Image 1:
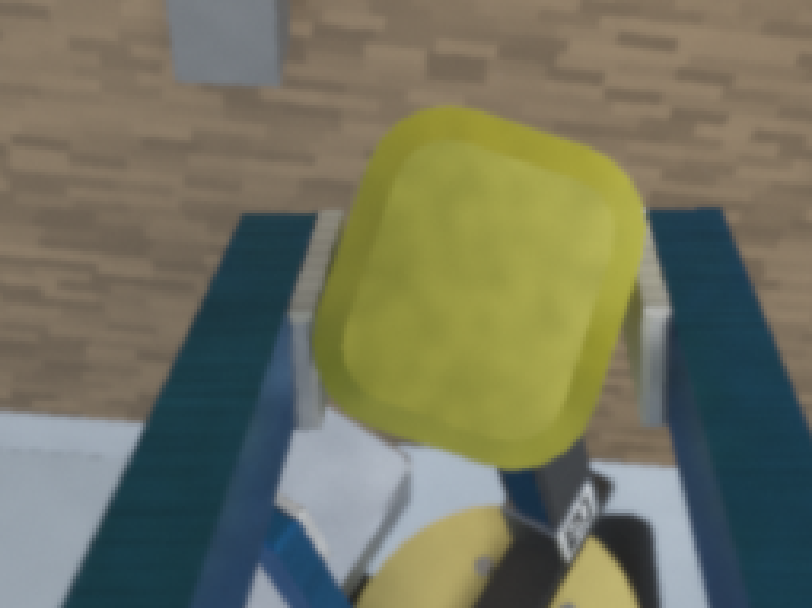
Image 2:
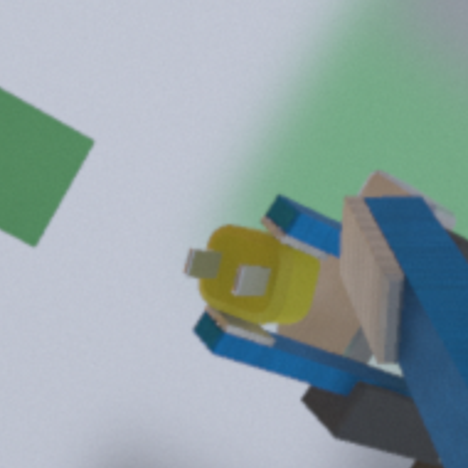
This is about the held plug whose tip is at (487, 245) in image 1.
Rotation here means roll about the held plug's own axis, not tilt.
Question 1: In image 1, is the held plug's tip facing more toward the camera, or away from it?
Away

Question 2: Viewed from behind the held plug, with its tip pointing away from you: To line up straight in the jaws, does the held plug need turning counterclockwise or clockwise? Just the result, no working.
Counterclockwise

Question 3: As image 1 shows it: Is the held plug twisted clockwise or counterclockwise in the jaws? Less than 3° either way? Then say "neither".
Clockwise
